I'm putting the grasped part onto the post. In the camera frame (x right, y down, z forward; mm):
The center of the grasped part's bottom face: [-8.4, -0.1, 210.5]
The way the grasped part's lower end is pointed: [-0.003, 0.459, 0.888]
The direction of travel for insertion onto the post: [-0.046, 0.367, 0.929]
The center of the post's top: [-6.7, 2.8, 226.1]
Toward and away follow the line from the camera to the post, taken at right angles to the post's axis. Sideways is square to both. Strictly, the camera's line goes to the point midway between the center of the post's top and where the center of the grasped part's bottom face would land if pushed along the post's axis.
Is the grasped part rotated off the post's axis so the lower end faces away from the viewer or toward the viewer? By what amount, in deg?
Toward, 6°

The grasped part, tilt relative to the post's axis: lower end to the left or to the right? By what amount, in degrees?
Right, 3°

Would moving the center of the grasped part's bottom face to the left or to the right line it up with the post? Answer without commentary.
Right

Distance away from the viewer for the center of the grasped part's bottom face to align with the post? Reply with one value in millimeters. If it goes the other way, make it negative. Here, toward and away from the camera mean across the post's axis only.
+3.1
